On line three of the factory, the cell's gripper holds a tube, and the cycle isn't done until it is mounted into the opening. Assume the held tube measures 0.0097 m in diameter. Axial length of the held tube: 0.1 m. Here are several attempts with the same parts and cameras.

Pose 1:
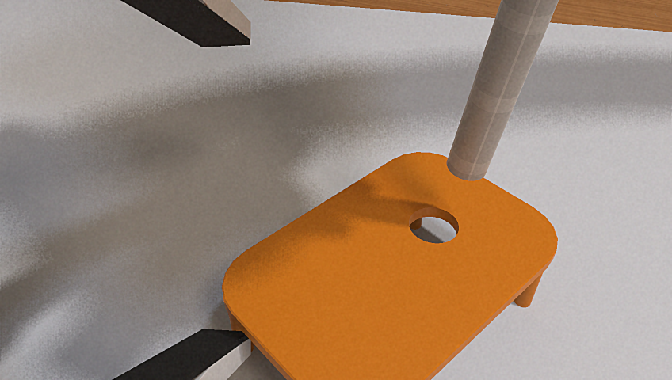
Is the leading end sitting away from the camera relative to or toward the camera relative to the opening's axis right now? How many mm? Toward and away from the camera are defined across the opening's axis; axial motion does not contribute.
2 mm away

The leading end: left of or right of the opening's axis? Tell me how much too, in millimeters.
5 mm right

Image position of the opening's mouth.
(433, 224)

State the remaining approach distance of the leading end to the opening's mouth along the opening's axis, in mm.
20 mm

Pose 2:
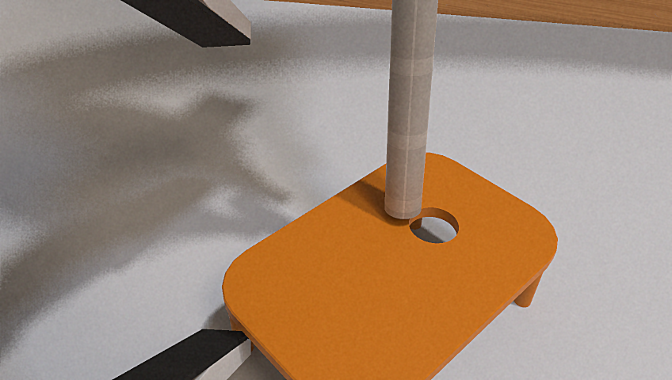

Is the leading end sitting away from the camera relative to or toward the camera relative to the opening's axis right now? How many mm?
2 mm away

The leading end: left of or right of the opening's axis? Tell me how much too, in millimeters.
9 mm left

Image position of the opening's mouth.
(433, 224)

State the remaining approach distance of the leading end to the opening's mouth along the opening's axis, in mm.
3 mm
